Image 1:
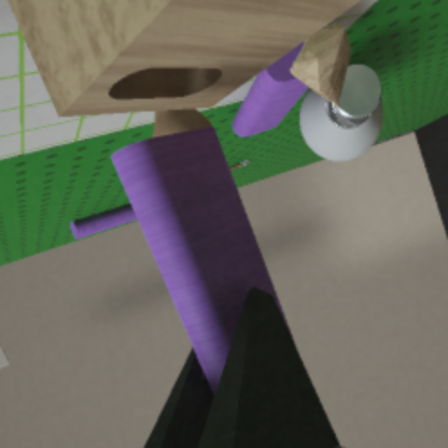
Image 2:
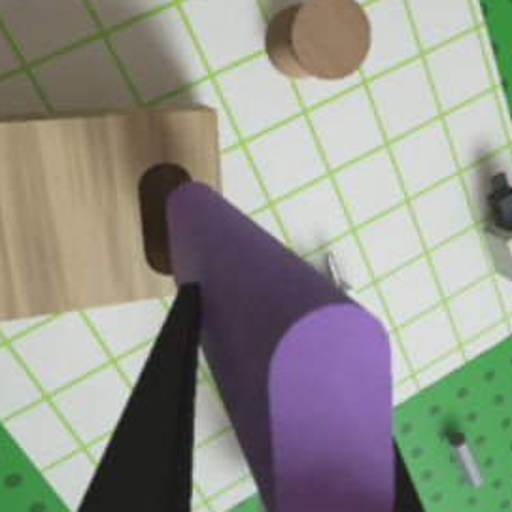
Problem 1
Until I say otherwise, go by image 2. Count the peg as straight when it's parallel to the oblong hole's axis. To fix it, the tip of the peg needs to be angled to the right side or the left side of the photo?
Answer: It needs to be angled to the right side.
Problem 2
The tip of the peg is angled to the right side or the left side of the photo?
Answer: It is angled to the left side.
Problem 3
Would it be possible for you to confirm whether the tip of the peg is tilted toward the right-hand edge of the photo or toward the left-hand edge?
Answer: It is tilted toward the left-hand edge.
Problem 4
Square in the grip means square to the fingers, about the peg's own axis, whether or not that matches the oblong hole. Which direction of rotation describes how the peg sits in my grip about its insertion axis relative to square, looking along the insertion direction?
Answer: Counterclockwise
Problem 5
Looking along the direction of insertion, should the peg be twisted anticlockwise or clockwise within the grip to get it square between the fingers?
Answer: clockwise
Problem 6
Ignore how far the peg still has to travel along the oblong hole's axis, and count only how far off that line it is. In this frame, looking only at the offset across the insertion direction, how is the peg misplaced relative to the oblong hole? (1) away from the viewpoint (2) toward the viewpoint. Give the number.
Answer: 1
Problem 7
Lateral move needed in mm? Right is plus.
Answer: -5.2 mm
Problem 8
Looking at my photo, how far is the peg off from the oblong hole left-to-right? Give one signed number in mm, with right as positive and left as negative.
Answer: +5.2 mm
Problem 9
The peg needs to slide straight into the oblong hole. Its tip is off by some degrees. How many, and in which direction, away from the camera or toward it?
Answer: 2 degrees, away from the camera.
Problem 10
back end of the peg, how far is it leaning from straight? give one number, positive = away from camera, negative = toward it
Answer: -2°
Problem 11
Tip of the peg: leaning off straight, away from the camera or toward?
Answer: Away
